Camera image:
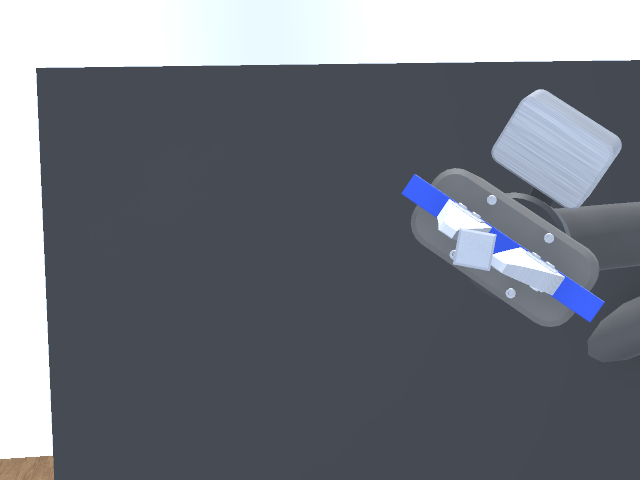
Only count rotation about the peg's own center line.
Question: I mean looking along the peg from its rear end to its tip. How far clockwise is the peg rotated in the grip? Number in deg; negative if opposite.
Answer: +24
